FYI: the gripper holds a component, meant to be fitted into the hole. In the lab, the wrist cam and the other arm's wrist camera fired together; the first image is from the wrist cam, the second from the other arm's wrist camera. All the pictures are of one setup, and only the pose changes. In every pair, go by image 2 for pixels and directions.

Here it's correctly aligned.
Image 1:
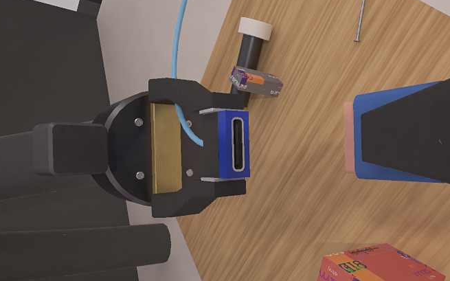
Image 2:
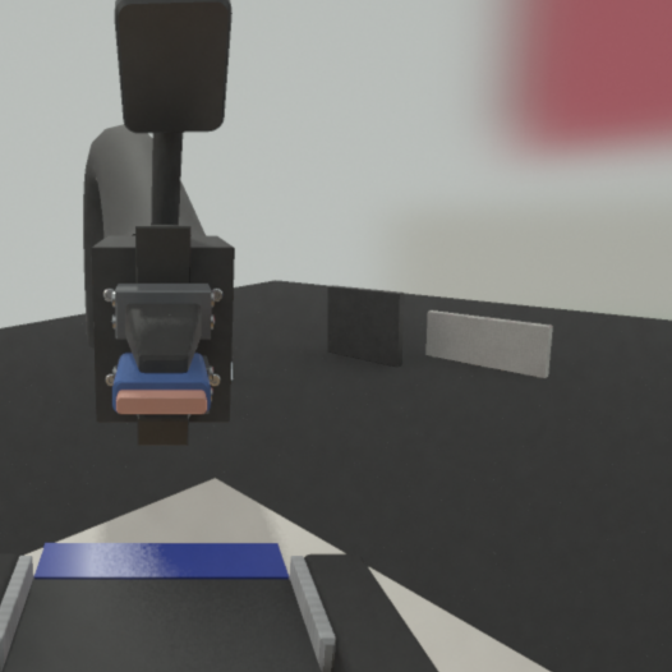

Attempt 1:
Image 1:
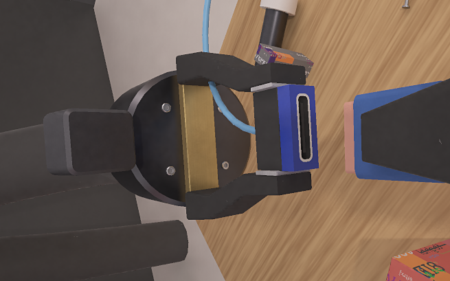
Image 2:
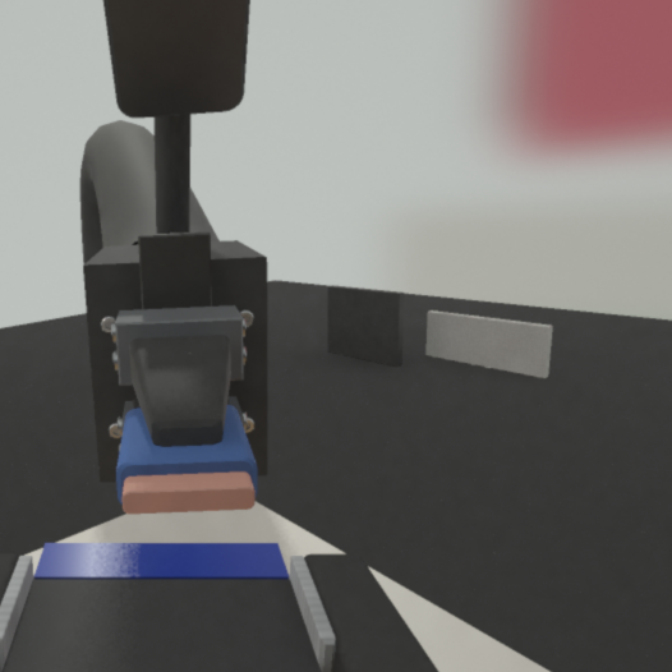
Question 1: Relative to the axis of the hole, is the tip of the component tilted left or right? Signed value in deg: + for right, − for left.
0

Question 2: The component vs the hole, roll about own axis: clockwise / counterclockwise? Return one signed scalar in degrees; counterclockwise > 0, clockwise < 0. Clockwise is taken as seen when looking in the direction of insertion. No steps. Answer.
-3

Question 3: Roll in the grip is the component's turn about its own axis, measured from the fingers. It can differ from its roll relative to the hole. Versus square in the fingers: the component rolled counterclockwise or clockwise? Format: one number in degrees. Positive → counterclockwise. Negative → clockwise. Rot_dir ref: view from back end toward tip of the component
0

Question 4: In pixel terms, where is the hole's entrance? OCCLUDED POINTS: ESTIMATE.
(161, 583)

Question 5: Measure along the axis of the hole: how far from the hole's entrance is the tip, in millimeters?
21.7 mm

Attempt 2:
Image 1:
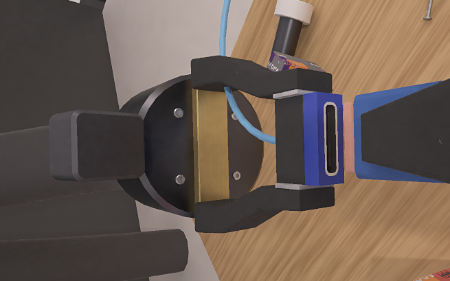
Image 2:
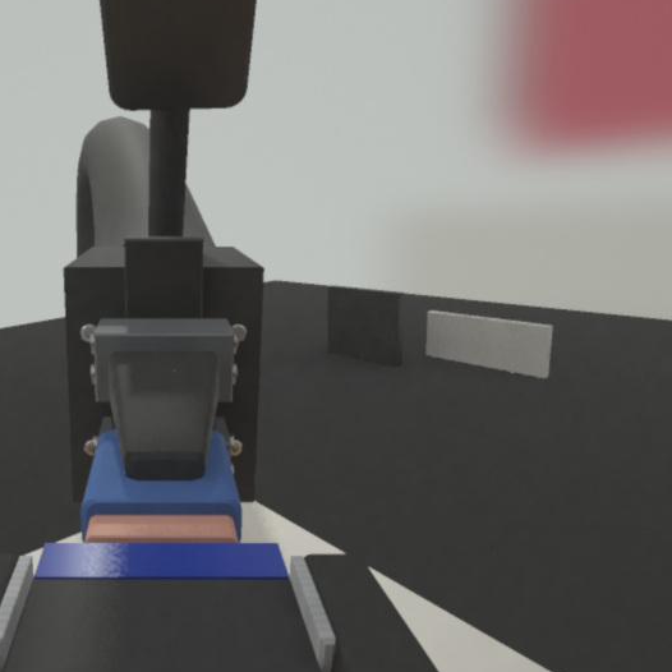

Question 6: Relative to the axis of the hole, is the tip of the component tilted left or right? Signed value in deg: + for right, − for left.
0

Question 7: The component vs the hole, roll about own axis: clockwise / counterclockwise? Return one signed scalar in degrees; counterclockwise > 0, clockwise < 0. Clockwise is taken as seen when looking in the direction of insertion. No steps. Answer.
0

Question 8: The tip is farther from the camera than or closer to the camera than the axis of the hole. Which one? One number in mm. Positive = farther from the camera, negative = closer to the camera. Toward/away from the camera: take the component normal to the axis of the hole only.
0.0

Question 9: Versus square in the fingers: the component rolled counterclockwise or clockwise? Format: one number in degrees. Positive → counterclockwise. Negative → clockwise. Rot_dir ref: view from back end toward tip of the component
0

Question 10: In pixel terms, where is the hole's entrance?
(161, 583)

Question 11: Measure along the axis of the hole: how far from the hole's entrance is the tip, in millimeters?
8.1 mm

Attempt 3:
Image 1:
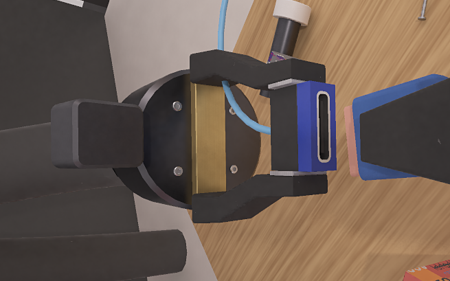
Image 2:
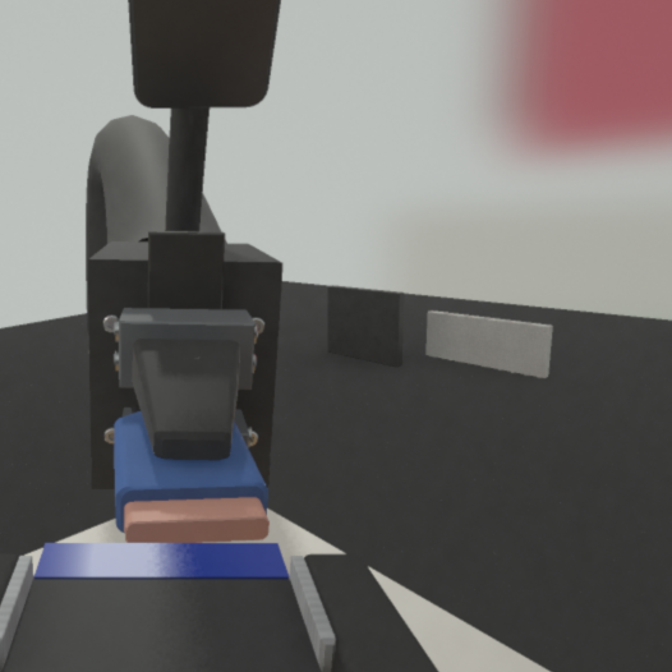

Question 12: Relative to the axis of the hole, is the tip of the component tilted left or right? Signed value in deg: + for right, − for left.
5

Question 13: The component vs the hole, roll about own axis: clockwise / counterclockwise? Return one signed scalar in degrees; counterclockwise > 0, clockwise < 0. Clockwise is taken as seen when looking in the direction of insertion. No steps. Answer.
1

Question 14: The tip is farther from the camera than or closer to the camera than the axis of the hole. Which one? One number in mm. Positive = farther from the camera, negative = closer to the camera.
0.4

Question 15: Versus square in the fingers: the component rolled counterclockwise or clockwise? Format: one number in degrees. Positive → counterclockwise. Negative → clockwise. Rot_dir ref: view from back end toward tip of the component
0

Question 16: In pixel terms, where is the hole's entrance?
(161, 583)

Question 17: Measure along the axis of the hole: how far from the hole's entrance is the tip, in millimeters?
12.7 mm
